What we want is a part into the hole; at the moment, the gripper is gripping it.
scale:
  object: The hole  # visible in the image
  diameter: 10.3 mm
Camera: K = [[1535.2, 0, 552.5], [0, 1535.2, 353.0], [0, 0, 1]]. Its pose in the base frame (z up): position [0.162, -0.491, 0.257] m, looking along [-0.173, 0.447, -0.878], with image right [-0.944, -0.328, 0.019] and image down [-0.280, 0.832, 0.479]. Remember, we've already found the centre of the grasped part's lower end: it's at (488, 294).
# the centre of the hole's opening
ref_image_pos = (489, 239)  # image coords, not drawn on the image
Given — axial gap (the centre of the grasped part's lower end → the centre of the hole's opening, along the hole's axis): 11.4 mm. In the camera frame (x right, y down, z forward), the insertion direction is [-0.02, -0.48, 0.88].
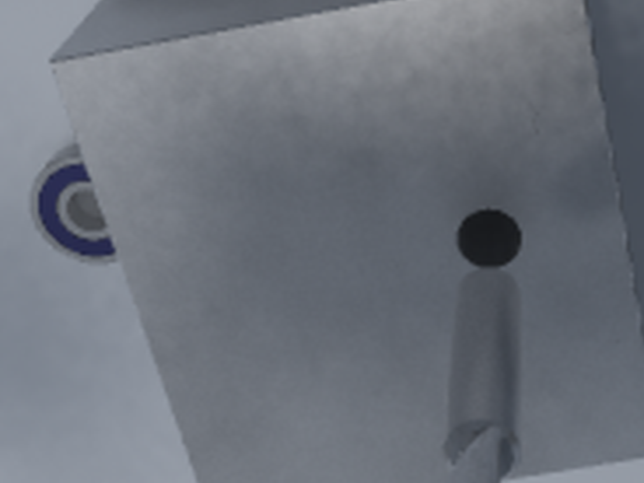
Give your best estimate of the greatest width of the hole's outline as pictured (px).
65 px
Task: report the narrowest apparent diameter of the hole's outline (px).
59 px
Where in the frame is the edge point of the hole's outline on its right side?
(521, 240)
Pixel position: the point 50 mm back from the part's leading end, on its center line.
(481, 473)
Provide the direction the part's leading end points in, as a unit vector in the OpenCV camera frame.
[-0.02, -0.48, 0.88]
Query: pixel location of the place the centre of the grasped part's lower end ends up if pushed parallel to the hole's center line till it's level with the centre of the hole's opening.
(489, 262)
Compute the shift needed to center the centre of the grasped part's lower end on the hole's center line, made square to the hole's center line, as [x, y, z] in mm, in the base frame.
[1.3, -3.8, 0.0]
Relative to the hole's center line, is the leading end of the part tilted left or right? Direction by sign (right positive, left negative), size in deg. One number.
0
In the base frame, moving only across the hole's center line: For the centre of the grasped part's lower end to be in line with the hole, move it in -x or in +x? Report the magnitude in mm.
+x, 1 mm
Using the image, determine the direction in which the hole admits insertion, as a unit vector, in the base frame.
[0.00, 0.00, -1.00]
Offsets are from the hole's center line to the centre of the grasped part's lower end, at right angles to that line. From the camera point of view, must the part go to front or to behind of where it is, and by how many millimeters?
To front, 4 mm
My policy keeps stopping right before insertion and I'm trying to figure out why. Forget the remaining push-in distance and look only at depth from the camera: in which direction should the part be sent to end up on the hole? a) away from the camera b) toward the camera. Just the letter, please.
b
